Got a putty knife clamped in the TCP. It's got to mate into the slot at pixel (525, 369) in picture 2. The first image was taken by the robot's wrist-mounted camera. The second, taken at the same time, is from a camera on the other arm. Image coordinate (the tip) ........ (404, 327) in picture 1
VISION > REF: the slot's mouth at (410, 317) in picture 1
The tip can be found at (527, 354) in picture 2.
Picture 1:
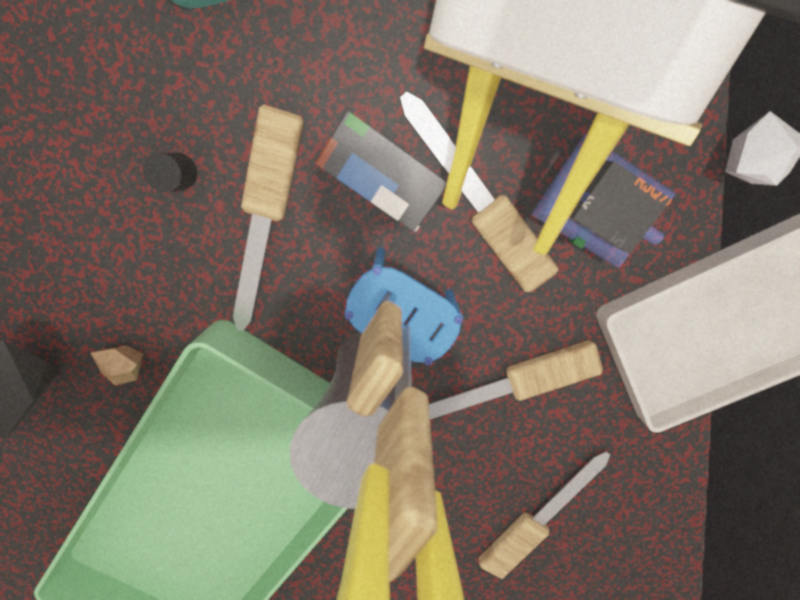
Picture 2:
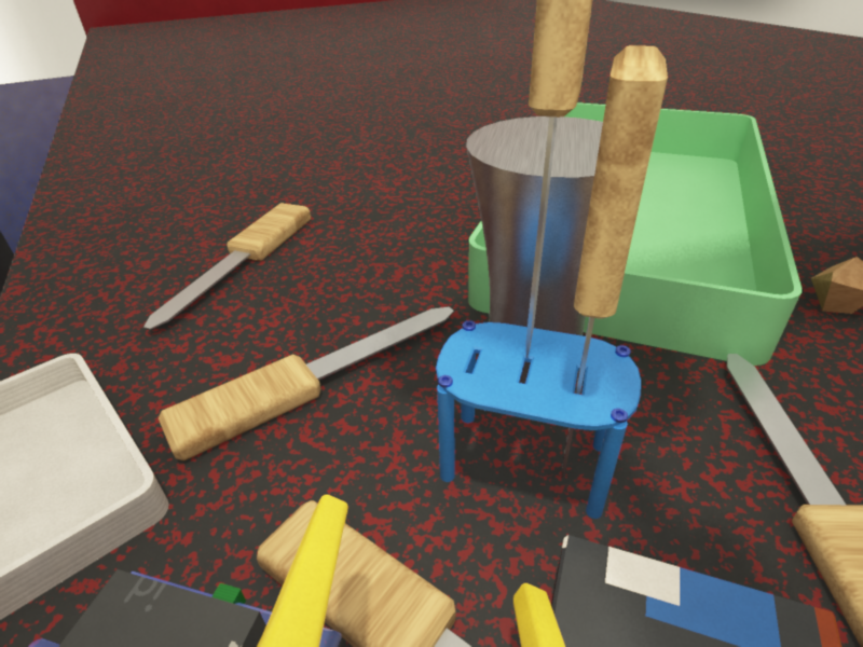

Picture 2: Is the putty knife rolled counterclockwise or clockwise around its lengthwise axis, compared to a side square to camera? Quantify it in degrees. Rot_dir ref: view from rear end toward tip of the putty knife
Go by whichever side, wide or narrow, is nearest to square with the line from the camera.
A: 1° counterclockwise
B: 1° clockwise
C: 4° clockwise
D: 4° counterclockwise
C
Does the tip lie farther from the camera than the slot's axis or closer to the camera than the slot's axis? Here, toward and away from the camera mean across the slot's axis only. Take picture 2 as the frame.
Farther
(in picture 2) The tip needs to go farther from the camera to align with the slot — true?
No
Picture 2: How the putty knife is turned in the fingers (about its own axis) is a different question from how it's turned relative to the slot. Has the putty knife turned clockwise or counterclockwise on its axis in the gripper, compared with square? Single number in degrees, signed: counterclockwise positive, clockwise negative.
-2
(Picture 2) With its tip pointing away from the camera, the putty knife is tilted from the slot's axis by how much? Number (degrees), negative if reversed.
-2
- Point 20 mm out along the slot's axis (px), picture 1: (411, 332)
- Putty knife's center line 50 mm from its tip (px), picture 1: (403, 378)
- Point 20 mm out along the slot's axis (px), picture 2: (530, 315)
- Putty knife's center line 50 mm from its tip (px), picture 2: (544, 201)
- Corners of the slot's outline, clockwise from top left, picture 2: (525, 356), (532, 357), (525, 382), (518, 381)
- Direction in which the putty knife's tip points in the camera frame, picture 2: [0.02, 0.81, 0.58]
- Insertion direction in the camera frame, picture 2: [0.03, 0.80, 0.60]
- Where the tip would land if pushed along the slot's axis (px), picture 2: (527, 355)
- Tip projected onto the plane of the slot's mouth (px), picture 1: (404, 327)
